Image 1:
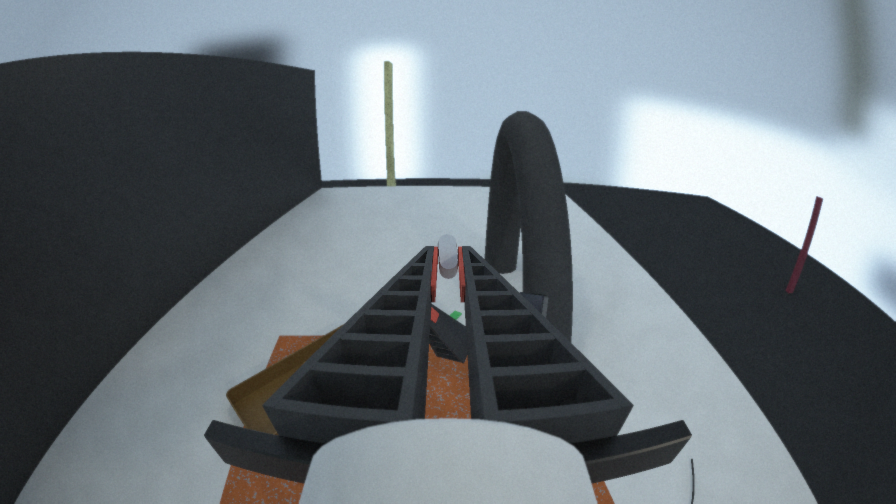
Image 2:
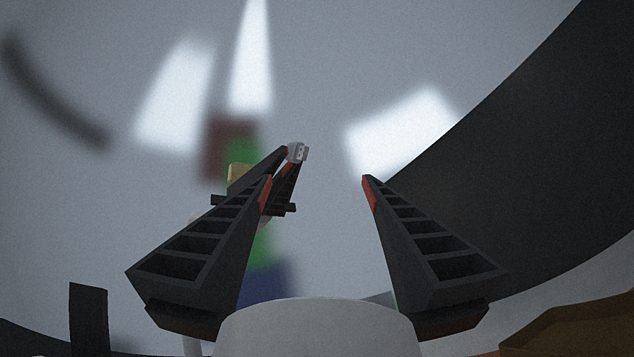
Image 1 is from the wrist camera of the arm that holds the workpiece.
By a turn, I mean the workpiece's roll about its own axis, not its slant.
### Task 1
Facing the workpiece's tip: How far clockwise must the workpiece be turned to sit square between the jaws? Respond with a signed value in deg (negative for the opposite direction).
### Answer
-4
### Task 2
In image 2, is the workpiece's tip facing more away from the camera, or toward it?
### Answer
toward
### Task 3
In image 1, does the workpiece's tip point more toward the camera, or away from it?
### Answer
away
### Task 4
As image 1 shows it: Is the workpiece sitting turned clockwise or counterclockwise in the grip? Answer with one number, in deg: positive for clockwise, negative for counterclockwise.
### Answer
-4
